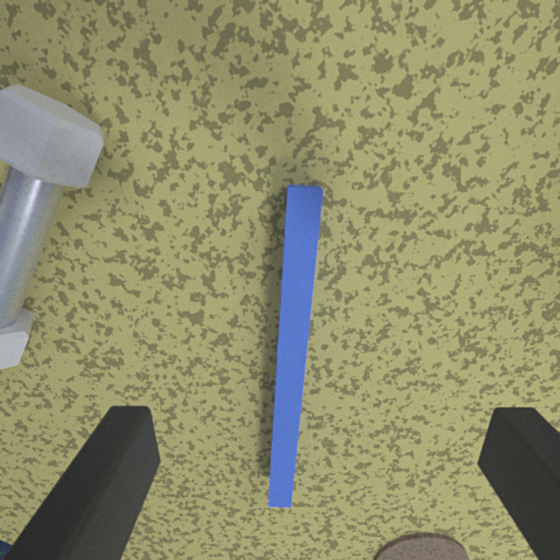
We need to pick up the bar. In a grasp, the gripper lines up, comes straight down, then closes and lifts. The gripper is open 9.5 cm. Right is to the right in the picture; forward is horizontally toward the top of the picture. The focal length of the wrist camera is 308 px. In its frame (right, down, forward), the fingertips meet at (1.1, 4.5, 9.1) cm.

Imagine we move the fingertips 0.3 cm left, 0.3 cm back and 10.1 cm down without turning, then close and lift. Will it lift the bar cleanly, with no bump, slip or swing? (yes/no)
yes
